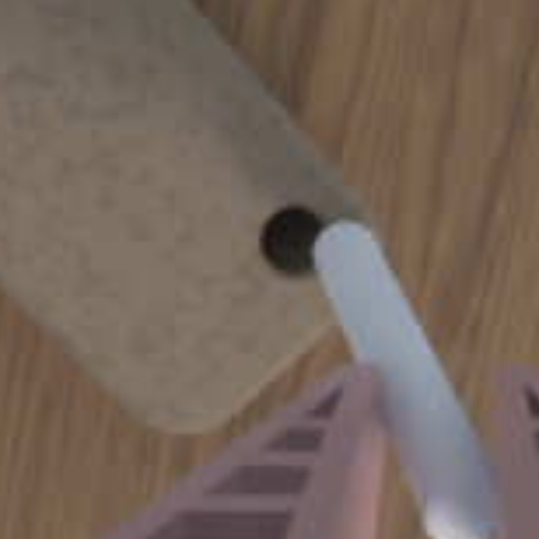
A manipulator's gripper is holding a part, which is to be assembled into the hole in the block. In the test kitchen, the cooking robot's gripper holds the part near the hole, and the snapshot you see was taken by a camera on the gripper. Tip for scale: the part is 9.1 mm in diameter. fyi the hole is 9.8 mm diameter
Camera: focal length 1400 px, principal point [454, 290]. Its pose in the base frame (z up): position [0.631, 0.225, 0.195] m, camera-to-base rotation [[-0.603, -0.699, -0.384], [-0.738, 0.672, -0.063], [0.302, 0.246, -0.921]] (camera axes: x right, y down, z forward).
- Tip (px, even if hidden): [343, 248]
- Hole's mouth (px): [294, 241]
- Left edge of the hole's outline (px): [260, 243]
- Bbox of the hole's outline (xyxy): [260, 208, 327, 274]
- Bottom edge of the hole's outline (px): [295, 274]
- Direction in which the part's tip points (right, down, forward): [-0.26, -0.43, 0.87]
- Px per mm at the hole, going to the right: 6.9
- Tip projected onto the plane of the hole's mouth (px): [341, 247]
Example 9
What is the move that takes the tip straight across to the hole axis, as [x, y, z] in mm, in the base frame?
[5.4, 4.5, 0.0]
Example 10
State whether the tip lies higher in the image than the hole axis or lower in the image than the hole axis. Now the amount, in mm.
1.3 mm lower
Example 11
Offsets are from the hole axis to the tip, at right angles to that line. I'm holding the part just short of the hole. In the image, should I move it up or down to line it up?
up
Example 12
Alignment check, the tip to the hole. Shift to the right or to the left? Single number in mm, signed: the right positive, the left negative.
-6.9
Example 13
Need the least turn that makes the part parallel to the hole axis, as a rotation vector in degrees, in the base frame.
[9, 7, 0]
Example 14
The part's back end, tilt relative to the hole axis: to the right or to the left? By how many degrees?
2 degrees left
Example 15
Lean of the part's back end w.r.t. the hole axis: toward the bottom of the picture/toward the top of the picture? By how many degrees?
11 degrees down
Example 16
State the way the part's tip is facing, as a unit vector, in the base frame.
[0.12, -0.15, -0.98]
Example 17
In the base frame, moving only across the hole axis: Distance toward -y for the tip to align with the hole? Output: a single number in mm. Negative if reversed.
-4.5
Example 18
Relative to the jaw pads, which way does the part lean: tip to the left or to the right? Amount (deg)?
15 degrees left
